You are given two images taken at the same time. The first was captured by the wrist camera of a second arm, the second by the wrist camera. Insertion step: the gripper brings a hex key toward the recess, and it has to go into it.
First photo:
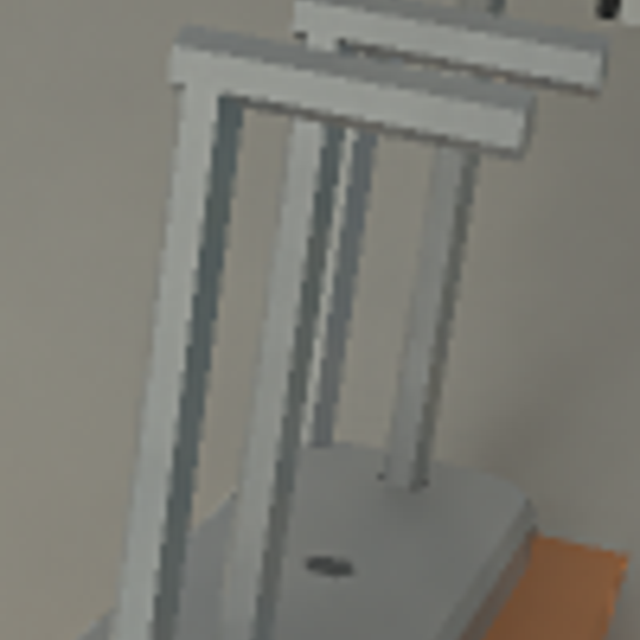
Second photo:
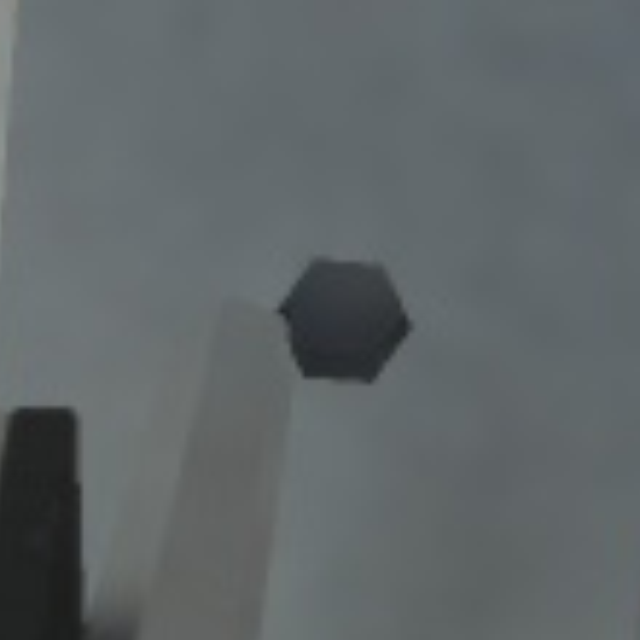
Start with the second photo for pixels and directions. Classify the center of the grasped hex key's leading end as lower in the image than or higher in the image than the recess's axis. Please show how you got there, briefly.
Leading end at (235, 354), recess at (343, 321)
Gap along the axis ≈ 11.7 mm
Pushed straight in, it lands at (246, 302)
Its miss has a component of 18.4 px toward the top of the picture
Scale that way ≈ 24.84 px/mm
Offset = 18.4 / 24.84 = 0.7 mm
=> Higher

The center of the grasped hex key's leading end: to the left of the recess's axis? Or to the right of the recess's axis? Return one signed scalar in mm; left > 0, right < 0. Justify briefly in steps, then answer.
Leading end at (235, 354), recess at (343, 321)
Gap along the axis ≈ 11.7 mm
Pushed straight in, it lands at (246, 302)
Its miss has a component of 96.4 px left
Scale that way ≈ 25.19 px/mm
Offset = 96.4 / 25.19 = 3.8 mm
=> 3.8

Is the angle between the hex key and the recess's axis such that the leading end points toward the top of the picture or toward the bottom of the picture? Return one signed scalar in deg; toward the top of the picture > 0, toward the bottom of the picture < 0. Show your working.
Leading end at (235, 354)
30 mm back along its center line: (196, 530)
If it were straight, that would be at (196, 530)
The difference has a component of 0.0 px toward the bottom of the picture
At about 32.26 px/mm, that's 0.0 / 32.26 = 0.0 mm
Its rear end leans asin(0.0 / 30) = 0° that way
=> 0

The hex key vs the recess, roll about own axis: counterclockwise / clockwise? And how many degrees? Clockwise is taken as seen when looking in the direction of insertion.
16 deg clockwise
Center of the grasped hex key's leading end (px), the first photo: (309, 441)
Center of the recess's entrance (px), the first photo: (330, 566)
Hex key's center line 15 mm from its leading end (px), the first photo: (332, 287)
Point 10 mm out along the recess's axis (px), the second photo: (339, 366)
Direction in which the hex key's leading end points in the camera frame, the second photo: [0.00, -0.19, 0.98]
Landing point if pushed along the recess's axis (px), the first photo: (292, 556)
